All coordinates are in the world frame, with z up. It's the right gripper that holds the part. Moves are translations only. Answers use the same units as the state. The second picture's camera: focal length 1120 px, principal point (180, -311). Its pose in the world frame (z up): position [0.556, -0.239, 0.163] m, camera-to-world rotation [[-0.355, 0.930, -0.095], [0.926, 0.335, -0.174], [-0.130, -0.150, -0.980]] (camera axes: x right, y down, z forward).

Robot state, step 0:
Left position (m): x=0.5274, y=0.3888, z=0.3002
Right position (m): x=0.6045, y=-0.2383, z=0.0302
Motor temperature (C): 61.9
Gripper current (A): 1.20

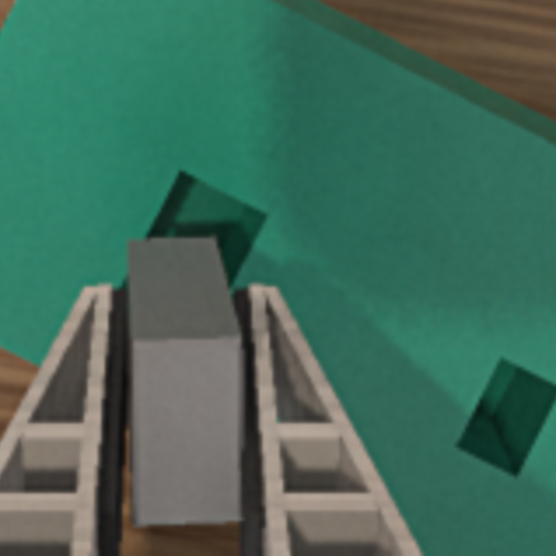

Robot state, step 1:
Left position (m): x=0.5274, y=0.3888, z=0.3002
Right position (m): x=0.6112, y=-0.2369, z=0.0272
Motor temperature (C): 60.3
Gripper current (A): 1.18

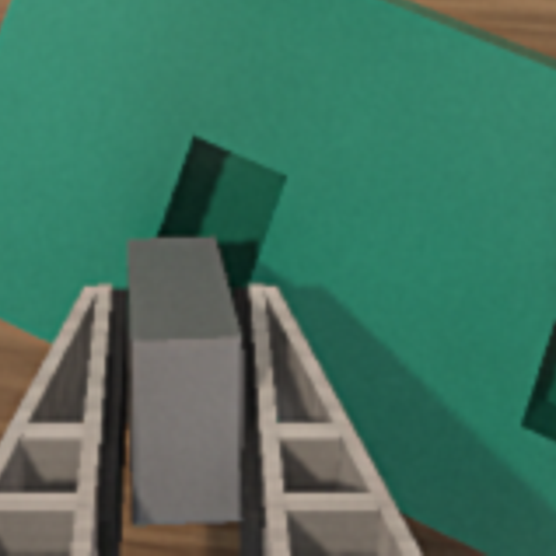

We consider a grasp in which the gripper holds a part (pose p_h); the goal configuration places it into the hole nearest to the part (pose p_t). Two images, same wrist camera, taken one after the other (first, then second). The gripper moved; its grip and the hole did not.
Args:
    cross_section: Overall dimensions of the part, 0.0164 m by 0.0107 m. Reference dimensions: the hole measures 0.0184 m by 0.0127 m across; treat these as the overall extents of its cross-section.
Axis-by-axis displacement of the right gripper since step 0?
x=0.0067, y=0.0014, z=-0.0030
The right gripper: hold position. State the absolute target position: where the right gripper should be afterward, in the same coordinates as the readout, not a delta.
x=0.6112, y=-0.2369, z=0.0272
